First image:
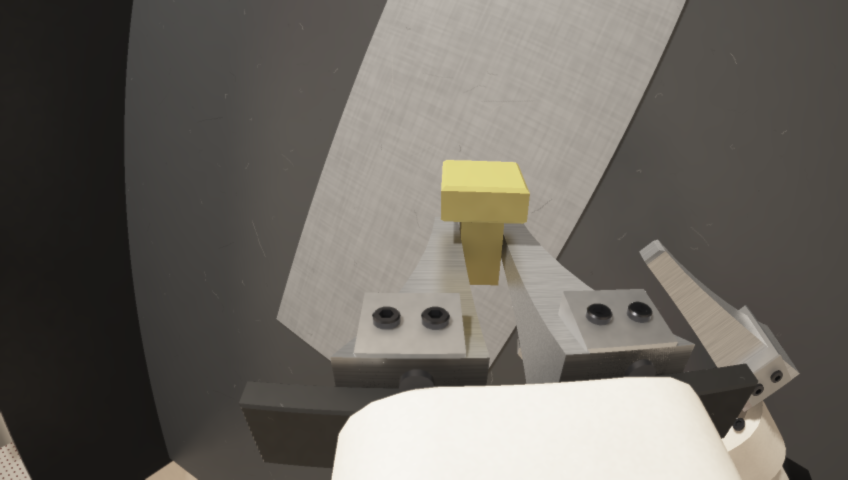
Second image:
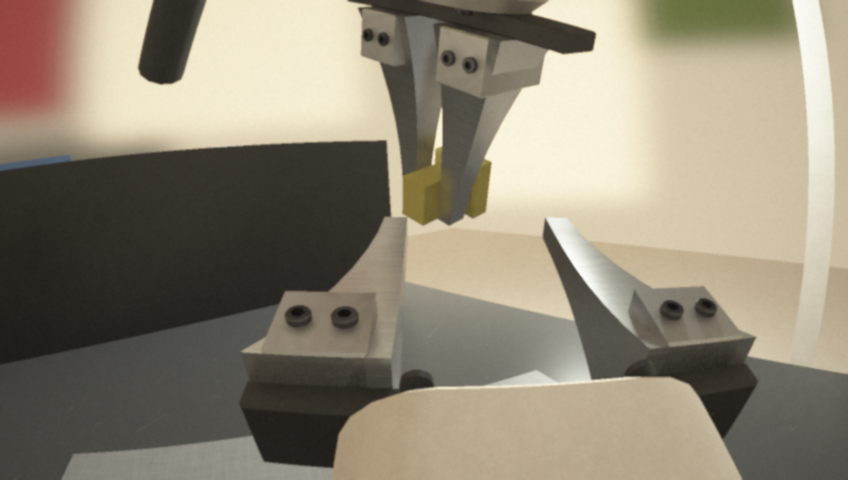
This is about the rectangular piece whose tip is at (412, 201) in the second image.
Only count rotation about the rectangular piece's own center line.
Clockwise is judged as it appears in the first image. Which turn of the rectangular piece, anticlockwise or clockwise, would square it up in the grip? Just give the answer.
Anticlockwise
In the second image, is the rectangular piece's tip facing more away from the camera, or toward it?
Toward
